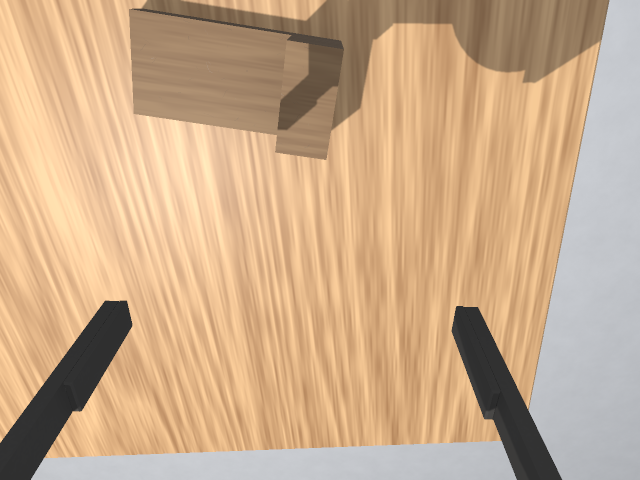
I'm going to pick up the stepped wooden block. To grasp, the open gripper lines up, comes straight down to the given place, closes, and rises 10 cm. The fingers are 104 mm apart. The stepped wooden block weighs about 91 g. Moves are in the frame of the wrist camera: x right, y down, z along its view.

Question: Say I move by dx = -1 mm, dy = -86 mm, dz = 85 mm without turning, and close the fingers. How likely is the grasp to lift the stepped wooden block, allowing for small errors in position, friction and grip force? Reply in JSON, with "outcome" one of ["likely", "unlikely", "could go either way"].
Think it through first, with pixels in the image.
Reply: Open fingertips: (199, 116) and (402, 119)
Their height above the table: 44 mm
Way in: clear.
The fingers overlap it by 6 mm from their tips.
Width at the pads: 27 mm
Once gripped, the pads press on it about 5° from head-on.
Weight: about 91 g
Center of mass: (257, 83), 31 mm horizontally from the middle of where it's gripped
The pads can hold that.
Answer: {"outcome": "likely"}
